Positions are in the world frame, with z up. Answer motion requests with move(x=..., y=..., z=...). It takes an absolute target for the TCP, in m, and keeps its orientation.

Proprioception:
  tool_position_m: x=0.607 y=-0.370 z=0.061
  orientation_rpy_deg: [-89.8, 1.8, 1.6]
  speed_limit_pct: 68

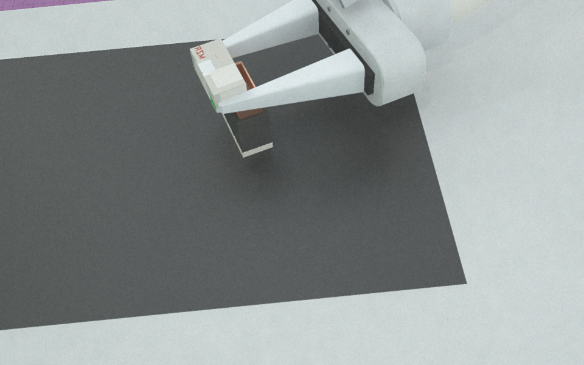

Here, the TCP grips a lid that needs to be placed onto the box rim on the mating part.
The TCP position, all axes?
x=0.607 y=-0.370 z=0.061

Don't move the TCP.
move(x=0.607, y=-0.370, z=0.061)

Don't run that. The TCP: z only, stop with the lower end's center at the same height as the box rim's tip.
move(x=0.607, y=-0.370, z=0.057)
